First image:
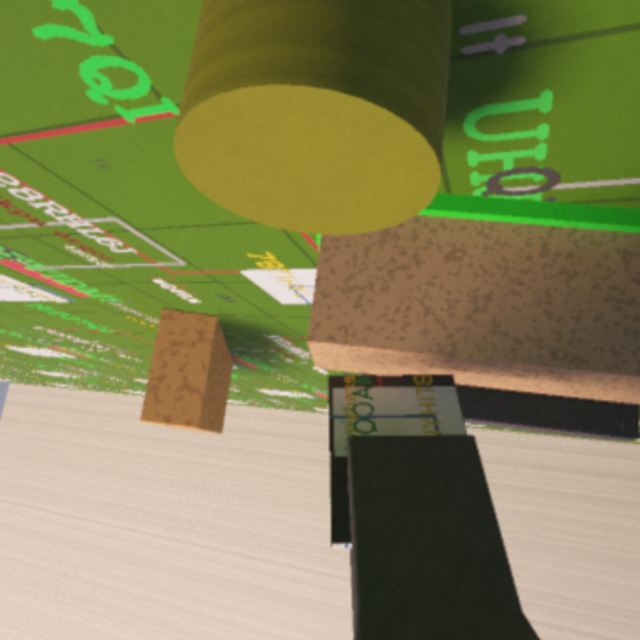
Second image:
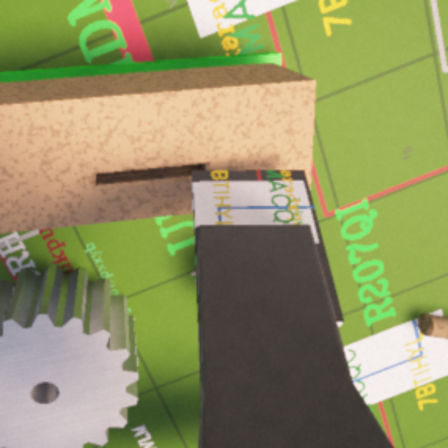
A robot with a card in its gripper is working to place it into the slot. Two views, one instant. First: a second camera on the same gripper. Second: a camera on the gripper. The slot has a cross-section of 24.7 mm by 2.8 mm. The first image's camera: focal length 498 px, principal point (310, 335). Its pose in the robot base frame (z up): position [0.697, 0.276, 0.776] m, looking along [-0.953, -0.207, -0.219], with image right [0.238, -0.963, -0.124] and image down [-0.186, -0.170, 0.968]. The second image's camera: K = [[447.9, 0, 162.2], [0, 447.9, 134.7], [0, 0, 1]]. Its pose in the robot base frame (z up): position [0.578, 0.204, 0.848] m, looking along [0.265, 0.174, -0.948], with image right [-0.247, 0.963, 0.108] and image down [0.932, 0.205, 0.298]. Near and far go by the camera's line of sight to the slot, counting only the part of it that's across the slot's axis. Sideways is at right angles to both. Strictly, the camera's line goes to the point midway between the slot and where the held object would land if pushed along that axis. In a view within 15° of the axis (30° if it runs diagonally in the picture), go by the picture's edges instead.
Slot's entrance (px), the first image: (498, 373)
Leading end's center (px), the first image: (389, 377)
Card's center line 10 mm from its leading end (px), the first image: (395, 421)
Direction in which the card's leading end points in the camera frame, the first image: [0.01, -0.73, 0.68]
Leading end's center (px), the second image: (247, 172)
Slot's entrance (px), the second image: (151, 175)
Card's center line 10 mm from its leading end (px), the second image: (253, 212)
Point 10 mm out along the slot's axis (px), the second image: (155, 194)
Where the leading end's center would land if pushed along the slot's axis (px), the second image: (243, 167)
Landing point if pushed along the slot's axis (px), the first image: (391, 361)
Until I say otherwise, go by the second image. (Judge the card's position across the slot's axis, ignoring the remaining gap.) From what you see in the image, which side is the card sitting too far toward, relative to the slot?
The right
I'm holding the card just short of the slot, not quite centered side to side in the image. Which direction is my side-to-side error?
Rightward.
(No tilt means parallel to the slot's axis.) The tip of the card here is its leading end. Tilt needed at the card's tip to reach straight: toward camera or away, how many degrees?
Away, 25°
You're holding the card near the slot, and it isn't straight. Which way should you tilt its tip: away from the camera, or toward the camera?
away
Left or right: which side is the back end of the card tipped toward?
Left
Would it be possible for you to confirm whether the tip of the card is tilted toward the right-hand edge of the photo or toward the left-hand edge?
It is tilted toward the right-hand edge.
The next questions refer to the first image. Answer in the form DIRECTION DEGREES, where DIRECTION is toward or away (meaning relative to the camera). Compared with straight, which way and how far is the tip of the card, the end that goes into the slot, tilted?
away 28
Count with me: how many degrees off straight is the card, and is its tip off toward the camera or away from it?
28 degrees, away from the camera.
